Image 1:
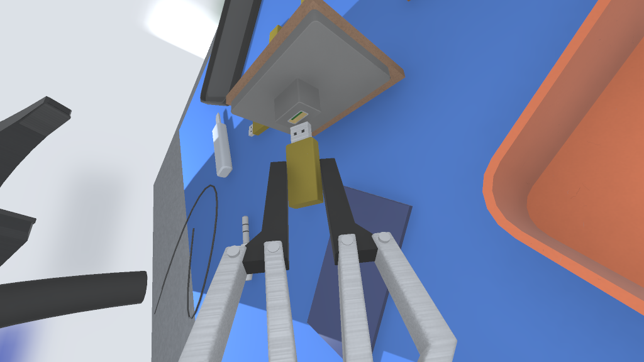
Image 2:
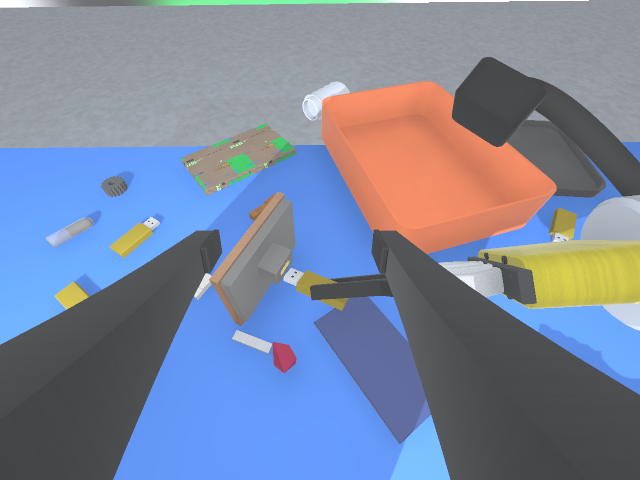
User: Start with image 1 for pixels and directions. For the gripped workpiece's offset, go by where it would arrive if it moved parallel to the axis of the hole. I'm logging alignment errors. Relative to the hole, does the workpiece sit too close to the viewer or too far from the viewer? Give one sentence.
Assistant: It sits too far from the viewer.
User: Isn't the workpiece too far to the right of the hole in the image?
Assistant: Yes
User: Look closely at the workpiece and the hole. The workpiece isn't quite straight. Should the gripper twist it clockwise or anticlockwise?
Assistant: anticlockwise
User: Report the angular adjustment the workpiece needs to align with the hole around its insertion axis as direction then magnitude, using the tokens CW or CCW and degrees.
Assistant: CCW 20
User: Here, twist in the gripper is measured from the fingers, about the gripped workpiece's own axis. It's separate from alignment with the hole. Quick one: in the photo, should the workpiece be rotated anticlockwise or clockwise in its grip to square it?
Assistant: It should be rotated clockwise in its grip.
